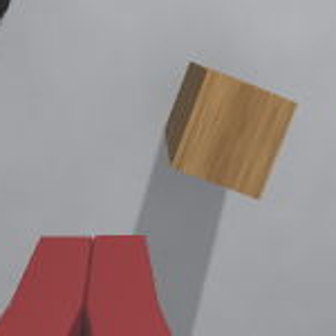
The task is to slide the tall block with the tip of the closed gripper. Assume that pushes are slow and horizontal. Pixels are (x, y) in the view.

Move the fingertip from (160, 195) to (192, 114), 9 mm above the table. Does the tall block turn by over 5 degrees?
Yes
